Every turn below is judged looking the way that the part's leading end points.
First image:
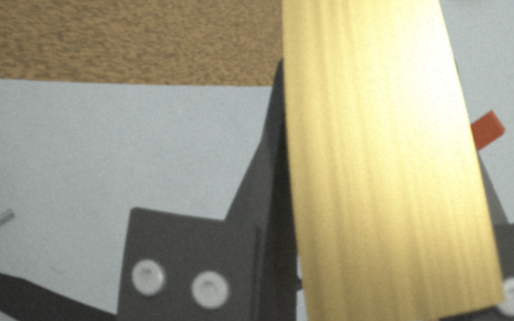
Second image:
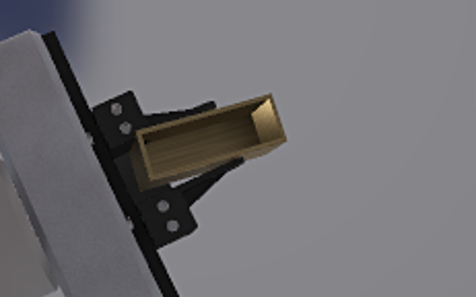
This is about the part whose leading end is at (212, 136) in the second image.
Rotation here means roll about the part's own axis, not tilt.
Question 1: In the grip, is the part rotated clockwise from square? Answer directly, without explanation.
no
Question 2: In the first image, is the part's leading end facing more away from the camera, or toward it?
away
